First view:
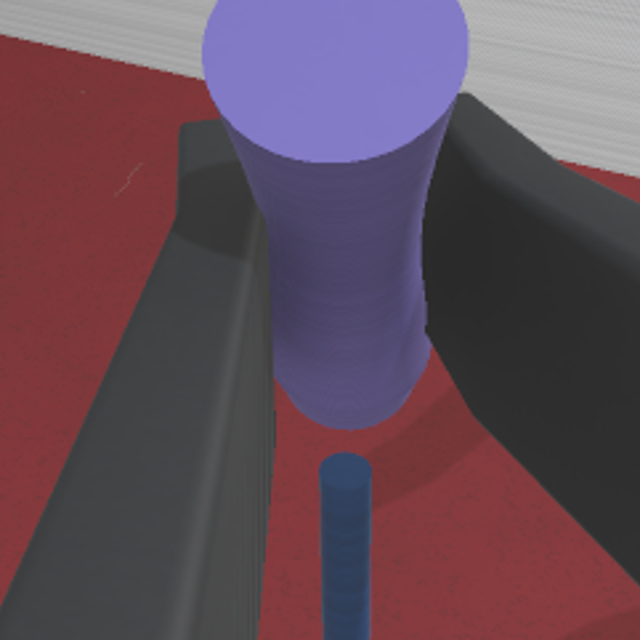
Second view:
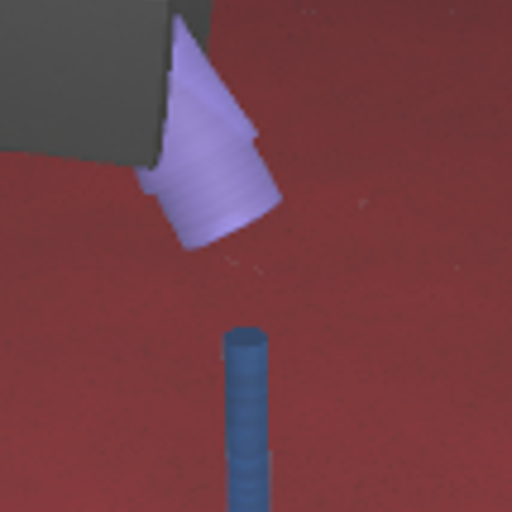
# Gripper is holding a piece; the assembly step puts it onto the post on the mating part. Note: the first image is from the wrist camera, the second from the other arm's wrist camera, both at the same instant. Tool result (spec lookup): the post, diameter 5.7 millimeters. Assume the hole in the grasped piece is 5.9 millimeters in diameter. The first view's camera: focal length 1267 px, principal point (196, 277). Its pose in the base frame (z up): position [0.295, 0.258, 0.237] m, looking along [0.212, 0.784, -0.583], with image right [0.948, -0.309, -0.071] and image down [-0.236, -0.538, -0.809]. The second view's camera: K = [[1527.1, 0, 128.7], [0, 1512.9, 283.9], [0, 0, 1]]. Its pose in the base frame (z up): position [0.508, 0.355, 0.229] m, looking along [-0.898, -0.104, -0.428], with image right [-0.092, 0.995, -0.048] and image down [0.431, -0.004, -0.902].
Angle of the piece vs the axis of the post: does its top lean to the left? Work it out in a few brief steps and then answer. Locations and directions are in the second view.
Leading end at (233, 224)
10 mm back along its center line: (195, 153)
If it were straight, that would be at (232, 148)
The difference has a component of 37.3 px to the left
At about 8.23 px/mm, that's 37.3 / 8.23 = 4.5 mm
Its top leans asin(4.5 / 10) = 27° that way, so its leading end points to the right
Answer: yes
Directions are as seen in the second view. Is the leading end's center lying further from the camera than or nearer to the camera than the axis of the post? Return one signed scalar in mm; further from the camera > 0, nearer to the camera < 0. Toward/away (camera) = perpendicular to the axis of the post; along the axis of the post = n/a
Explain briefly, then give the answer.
The second view: leading end at (233, 224), post at (245, 336)
The first view: leading end at (347, 365), post at (345, 470)
Let g be the gap along the axis, d the offset away from the second view's camera, and s the offset to the right in the second view
s ≈ -1.2 mm
In the second view it looks 14.1 mm out along the axis: 0.89 g + 0.46 d = 14.1
In the first view it looks 0.3 mm across the axis (right is positive): -0.9 d - 0.43 s = 0.3
Solving: g = 15.7 mm, d = 0.2 mm
Answer: 0.2
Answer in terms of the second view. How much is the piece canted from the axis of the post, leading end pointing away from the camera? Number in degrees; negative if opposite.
-15
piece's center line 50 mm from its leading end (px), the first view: (336, 103)
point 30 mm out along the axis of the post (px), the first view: (344, 240)
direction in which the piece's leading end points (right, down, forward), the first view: [0.12, 0.40, 0.91]
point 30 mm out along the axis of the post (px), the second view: (241, 115)
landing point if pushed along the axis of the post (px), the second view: (236, 336)
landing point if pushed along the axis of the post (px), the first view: (348, 478)
